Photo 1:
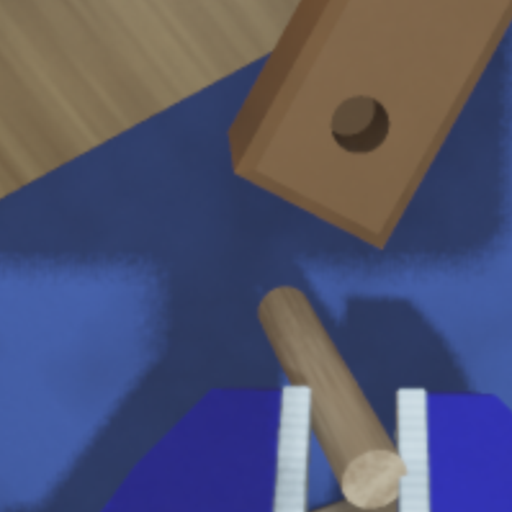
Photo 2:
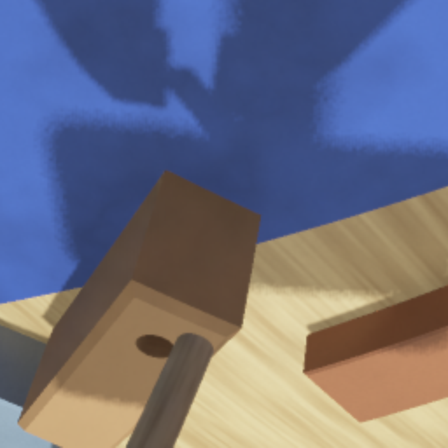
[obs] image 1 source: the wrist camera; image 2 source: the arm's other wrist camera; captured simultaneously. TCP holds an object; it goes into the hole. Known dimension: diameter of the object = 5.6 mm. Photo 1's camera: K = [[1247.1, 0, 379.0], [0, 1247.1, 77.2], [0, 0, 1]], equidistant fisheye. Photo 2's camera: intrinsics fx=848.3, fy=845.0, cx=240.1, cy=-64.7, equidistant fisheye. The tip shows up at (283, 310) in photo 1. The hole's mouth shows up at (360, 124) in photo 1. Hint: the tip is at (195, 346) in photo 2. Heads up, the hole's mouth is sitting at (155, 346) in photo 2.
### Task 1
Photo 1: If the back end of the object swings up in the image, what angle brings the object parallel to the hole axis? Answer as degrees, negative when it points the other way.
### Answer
5

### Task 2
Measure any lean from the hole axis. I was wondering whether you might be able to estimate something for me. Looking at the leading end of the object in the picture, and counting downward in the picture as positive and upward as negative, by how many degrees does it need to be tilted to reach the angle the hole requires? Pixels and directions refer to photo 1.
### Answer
+5°

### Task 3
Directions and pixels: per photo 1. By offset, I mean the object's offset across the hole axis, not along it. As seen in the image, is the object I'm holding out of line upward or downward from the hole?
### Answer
downward

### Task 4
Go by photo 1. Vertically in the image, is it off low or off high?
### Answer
Low

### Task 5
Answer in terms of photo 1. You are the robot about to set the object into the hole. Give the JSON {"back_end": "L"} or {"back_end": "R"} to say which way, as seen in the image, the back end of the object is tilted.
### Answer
{"back_end": "R"}

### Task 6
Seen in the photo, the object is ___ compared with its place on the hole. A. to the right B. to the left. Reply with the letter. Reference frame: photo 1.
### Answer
B

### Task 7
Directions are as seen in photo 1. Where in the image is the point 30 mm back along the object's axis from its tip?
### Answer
(356, 446)

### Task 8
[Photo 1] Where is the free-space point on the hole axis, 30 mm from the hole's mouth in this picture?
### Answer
(403, 181)

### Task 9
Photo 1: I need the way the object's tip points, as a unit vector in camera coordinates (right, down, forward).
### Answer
[-0.27, -0.22, 0.94]

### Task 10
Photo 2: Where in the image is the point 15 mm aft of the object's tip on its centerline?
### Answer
(159, 425)

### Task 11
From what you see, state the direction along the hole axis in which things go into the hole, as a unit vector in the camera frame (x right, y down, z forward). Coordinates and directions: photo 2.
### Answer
[0.13, -0.44, 0.89]

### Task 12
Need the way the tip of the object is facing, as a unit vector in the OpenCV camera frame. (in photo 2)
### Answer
[0.27, -0.35, 0.90]

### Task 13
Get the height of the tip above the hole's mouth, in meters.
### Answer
0.0118 m

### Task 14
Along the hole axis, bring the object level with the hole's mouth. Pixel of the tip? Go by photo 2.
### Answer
(208, 285)

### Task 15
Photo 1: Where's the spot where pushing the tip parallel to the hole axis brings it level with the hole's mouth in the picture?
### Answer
(276, 279)
